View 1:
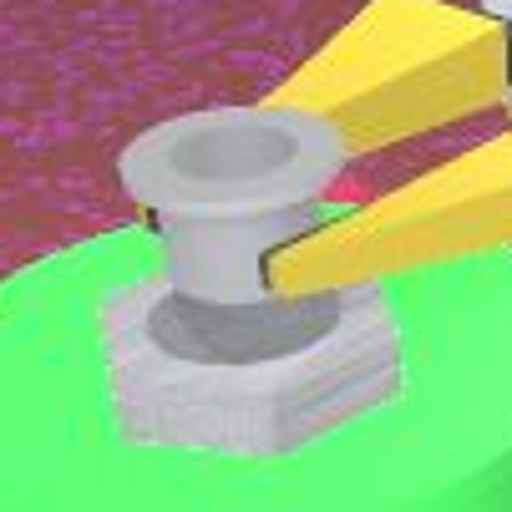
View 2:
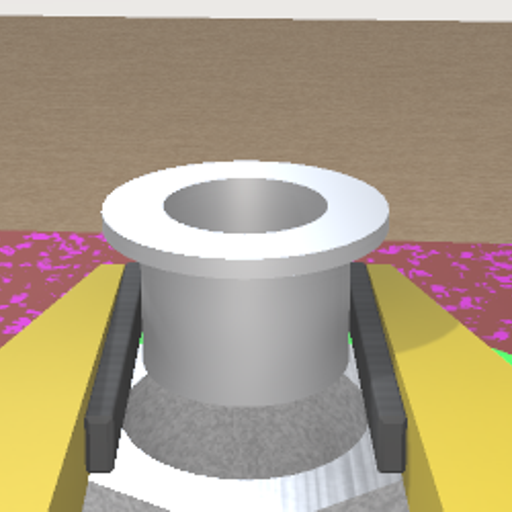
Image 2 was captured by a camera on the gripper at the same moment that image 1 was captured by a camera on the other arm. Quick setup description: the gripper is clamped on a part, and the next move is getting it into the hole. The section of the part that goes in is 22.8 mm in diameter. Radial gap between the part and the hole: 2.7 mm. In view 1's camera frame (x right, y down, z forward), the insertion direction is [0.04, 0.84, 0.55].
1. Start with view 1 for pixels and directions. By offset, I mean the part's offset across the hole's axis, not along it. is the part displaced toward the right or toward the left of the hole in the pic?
toward the right

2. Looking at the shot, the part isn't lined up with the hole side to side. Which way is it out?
Right

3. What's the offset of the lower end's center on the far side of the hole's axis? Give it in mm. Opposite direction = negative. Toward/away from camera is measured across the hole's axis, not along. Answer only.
+1

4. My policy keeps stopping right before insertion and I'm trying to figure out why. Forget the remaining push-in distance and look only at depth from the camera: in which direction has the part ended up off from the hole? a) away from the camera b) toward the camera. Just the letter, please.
a

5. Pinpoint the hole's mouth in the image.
(244, 314)

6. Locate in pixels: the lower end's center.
(247, 263)

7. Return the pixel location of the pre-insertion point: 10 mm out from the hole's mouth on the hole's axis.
(236, 252)

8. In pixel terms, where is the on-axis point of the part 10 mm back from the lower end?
(239, 200)

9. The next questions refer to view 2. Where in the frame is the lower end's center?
(245, 353)

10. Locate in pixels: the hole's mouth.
(245, 407)

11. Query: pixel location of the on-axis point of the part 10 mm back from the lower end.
(245, 267)

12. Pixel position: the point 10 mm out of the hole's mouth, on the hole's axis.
(244, 324)

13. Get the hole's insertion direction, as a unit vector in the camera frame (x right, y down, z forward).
[0.00, 0.98, 0.18]

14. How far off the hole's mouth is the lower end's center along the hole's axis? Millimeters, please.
7 mm

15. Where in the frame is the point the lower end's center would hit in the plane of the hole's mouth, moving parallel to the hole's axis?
(245, 415)

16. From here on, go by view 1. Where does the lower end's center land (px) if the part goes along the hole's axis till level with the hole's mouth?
(253, 310)

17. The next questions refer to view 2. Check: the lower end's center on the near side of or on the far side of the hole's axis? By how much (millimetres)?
2 mm to the near side

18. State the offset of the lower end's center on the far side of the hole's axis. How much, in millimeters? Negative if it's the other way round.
-2

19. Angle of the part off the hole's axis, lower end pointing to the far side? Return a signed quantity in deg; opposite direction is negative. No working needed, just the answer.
0
